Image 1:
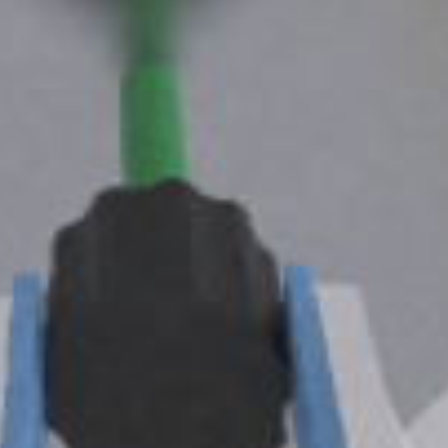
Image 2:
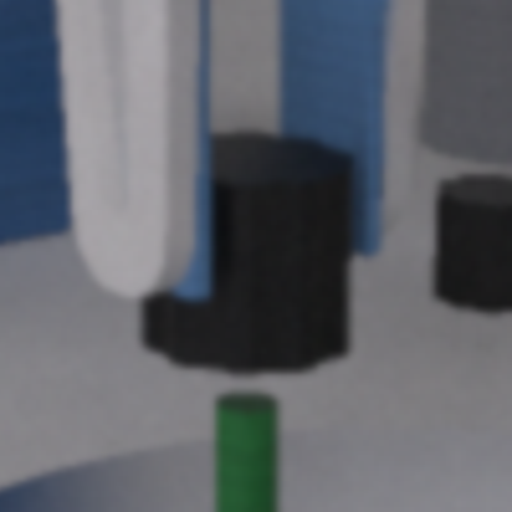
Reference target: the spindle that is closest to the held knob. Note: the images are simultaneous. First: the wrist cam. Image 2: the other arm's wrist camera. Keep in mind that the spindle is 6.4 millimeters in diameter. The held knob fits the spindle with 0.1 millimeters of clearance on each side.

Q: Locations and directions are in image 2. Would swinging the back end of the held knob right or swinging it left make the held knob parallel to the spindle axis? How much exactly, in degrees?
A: 0°

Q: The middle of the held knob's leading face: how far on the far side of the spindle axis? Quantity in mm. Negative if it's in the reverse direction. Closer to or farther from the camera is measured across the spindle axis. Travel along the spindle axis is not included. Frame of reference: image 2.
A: 0.0

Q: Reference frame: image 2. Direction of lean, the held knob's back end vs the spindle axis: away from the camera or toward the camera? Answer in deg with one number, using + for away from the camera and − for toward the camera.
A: 0

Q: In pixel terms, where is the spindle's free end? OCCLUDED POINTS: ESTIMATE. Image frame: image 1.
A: (158, 245)

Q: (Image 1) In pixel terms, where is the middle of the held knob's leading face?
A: (160, 280)

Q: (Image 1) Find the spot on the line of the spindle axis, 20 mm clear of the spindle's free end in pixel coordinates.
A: (165, 370)

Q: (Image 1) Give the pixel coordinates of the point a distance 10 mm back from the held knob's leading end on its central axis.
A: (164, 344)

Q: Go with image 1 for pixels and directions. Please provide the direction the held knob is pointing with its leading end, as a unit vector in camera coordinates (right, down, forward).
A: [0.07, -0.33, 0.94]

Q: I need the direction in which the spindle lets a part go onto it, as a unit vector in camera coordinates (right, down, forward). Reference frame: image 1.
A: [0.07, -0.33, 0.94]

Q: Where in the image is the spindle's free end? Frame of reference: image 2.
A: (246, 402)

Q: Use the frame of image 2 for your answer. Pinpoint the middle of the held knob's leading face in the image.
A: (247, 341)

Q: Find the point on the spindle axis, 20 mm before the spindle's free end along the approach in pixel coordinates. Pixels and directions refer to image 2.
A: (247, 198)

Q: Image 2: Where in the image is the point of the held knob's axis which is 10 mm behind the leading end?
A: (247, 239)

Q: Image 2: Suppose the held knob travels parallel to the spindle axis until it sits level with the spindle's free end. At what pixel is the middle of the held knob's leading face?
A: (246, 402)

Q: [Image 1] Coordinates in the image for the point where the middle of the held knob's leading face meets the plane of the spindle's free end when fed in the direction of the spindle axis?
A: (158, 245)
